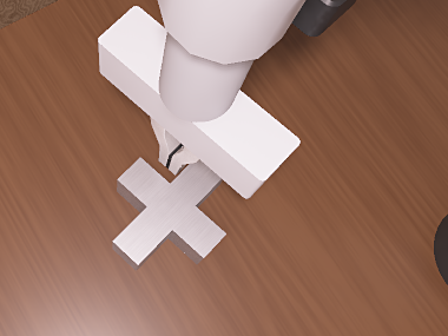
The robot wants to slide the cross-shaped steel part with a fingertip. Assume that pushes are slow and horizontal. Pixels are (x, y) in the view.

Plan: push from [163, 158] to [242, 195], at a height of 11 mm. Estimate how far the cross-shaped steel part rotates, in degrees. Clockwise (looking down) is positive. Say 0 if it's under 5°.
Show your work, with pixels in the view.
In the view, it goes mostly right.
The center of mass is at [169, 211].
The push's line passes above the center of mass.
Pushing right, above the center of mass, turns it clockwise.
Answer: 45
